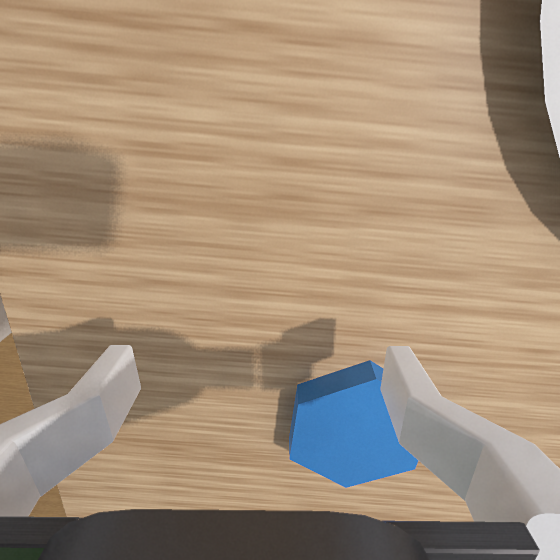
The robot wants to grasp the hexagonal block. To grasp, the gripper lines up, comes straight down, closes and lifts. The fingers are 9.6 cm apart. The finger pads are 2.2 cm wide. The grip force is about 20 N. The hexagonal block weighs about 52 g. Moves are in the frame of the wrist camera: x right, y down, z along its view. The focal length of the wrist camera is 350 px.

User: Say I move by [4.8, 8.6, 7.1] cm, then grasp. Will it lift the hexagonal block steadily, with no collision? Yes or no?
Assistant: No
